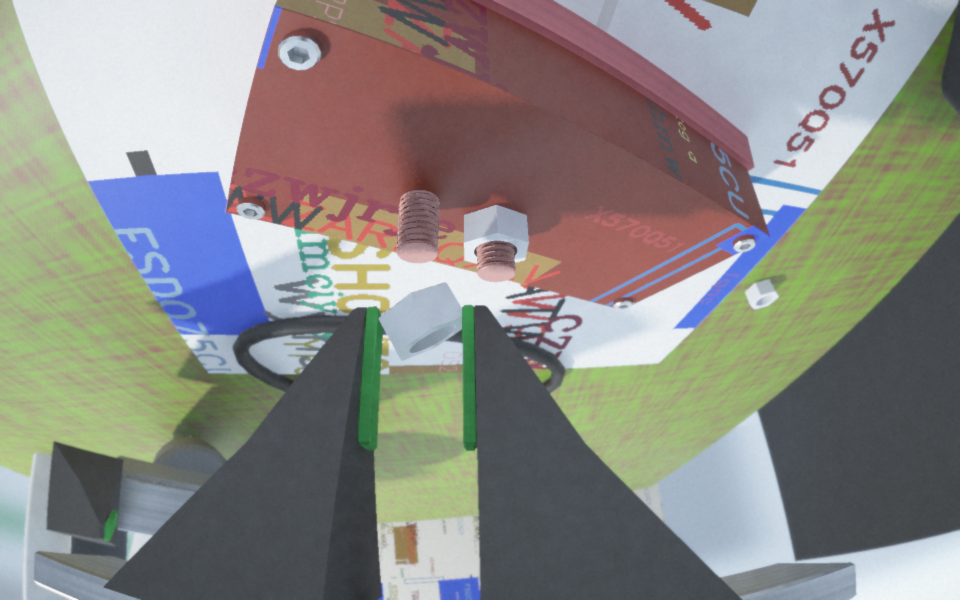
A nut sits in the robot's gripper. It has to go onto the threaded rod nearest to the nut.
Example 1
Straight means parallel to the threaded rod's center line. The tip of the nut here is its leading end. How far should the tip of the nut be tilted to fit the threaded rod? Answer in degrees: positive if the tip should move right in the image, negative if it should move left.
+30°
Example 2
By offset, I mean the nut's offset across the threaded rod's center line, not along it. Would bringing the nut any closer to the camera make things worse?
Yes
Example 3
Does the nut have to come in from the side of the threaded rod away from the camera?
No
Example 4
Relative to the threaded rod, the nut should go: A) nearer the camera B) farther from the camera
B
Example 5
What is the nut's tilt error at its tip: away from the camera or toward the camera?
The tip is off by 3° toward the camera.
